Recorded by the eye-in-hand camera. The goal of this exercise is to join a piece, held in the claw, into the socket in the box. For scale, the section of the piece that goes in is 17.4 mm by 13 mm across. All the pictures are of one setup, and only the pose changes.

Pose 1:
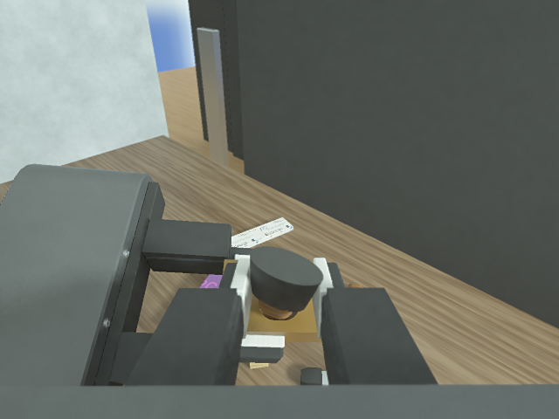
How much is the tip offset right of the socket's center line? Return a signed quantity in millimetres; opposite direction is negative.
-2
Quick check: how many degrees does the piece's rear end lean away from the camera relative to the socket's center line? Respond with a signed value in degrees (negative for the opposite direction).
3
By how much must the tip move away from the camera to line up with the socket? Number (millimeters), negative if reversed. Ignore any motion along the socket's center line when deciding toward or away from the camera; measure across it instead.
1
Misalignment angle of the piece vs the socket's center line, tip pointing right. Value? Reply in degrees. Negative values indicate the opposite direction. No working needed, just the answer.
-4
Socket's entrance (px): [279, 304]
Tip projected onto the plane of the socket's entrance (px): [276, 305]

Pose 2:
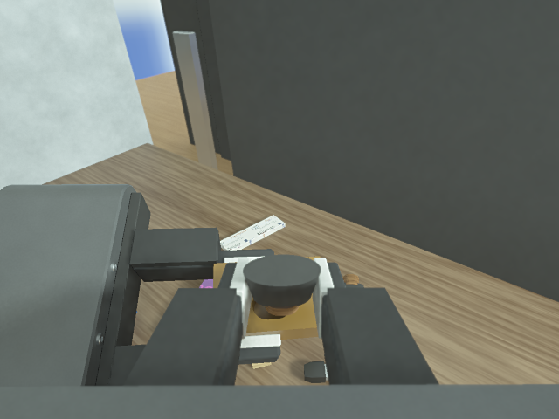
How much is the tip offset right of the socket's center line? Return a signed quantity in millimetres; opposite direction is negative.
5
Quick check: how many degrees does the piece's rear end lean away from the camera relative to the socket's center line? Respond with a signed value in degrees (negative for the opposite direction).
0
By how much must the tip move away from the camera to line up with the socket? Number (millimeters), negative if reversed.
0
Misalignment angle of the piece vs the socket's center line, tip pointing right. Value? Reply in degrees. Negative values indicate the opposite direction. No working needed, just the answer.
0
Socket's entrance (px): [272, 303]
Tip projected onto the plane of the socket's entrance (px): [282, 303]
